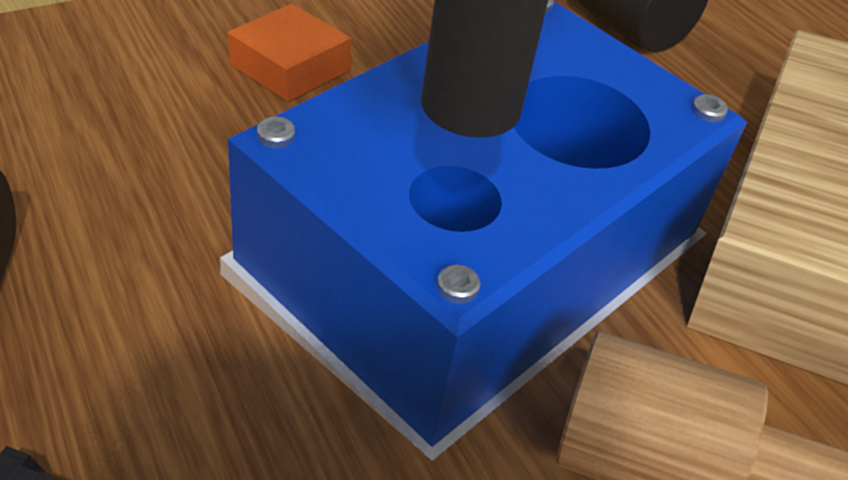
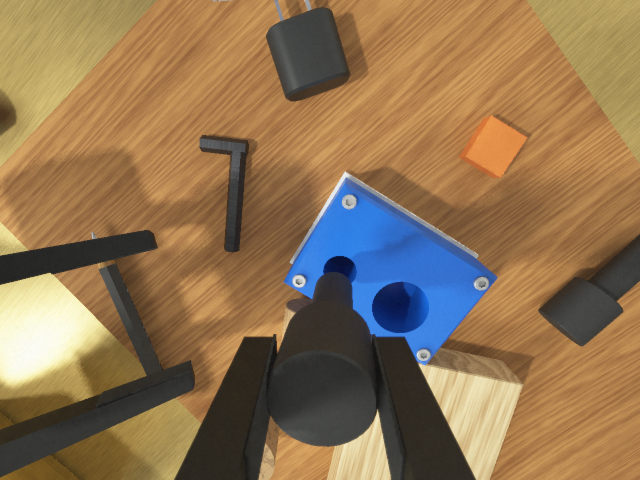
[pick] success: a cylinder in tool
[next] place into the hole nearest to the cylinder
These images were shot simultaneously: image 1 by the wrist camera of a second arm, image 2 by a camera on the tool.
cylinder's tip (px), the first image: [471, 104]
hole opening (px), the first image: [455, 197]
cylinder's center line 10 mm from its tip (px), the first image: [482, 44]
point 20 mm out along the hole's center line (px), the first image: [475, 96]
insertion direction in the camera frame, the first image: [-0.11, 0.68, 0.72]
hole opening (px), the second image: [339, 271]
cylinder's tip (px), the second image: [333, 289]
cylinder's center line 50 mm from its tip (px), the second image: [324, 372]
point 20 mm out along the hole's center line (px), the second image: [338, 290]
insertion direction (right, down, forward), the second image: [0.08, -0.26, 0.96]
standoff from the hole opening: 1.99 cm
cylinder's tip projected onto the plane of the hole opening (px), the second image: [335, 271]
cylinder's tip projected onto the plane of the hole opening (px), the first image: [452, 205]
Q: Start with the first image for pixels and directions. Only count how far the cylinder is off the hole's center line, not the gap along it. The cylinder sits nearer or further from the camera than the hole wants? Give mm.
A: Nearer, 1.8 mm.
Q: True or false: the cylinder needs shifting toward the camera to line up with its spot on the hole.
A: False
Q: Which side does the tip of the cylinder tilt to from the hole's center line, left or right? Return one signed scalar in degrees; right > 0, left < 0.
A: 0
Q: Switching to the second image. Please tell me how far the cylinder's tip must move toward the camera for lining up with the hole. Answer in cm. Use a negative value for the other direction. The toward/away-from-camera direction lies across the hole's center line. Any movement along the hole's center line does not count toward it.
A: 0.00
